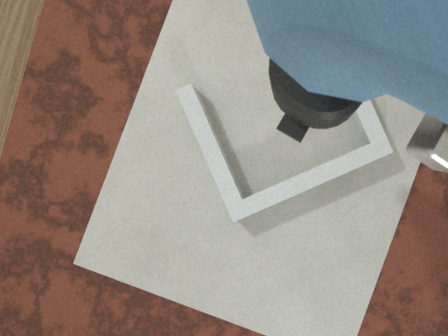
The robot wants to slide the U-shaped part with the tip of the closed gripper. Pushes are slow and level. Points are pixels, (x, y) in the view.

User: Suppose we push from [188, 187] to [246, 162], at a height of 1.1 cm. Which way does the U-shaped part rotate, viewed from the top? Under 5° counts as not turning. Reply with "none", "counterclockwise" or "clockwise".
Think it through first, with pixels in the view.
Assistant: In the view, it goes mostly right.
The center of mass is at [292, 141].
The push's line passes through the center of mass.
Pushing right, through the center of mass, slides it with almost no turn.
Answer: none
